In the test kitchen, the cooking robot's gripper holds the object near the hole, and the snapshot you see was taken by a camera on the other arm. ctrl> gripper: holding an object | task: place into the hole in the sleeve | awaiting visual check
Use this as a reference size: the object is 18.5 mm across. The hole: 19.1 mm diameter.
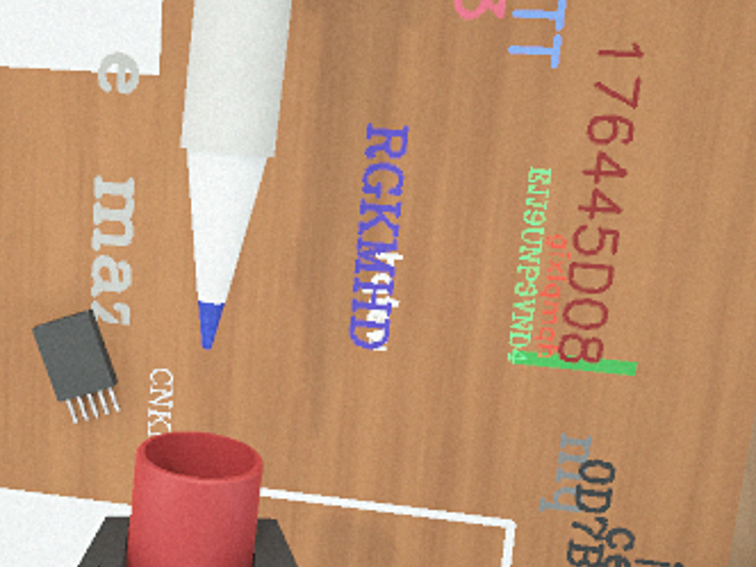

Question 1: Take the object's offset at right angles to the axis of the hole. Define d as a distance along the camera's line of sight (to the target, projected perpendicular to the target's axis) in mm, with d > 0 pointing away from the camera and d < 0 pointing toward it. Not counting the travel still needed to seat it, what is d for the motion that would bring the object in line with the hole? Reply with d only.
-29

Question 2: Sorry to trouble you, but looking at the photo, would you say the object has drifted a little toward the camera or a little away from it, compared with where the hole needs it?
away

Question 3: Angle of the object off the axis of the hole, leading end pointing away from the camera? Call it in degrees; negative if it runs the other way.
0
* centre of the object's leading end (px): (206, 348)
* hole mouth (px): (200, 454)
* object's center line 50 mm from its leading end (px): (232, 99)
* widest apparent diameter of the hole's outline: 112 px
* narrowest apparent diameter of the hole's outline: 43 px
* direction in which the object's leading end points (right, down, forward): [-0.11, 0.99, 0.14]
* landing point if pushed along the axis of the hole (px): (201, 398)
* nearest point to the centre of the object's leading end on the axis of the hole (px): (206, 393)
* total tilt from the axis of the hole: 0 degrees
